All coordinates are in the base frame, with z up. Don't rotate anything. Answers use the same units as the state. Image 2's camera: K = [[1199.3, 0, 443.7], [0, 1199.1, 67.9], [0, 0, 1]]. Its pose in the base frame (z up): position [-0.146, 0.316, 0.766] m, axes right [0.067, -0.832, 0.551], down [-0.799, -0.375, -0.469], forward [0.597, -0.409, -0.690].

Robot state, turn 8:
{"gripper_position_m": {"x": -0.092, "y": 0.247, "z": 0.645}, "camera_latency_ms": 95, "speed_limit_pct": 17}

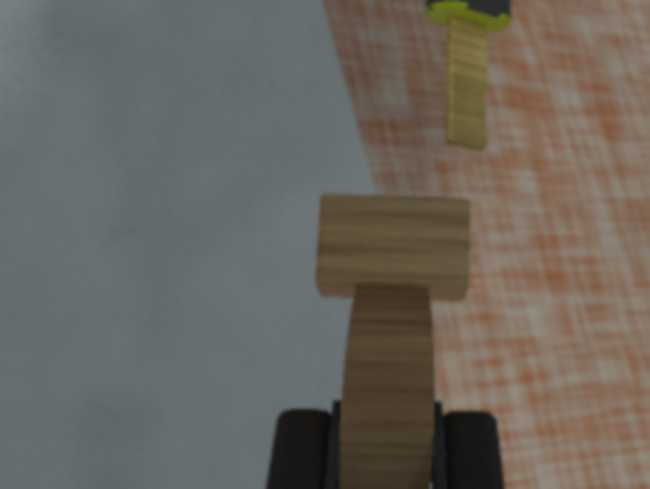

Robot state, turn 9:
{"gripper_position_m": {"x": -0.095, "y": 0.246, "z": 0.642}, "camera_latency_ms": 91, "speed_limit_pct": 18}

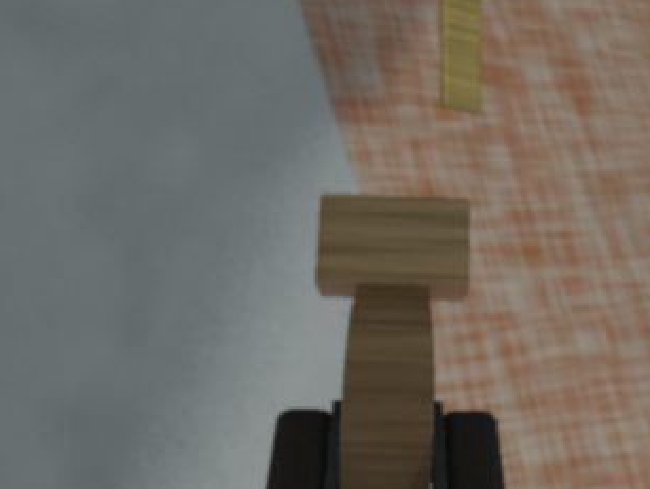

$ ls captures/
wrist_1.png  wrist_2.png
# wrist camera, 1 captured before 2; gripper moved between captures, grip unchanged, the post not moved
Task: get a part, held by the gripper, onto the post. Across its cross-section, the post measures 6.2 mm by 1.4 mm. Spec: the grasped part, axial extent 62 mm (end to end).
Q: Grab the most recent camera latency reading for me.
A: 91 ms

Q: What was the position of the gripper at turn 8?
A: {"x": -0.092, "y": 0.247, "z": 0.645}

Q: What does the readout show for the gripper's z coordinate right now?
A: 0.642
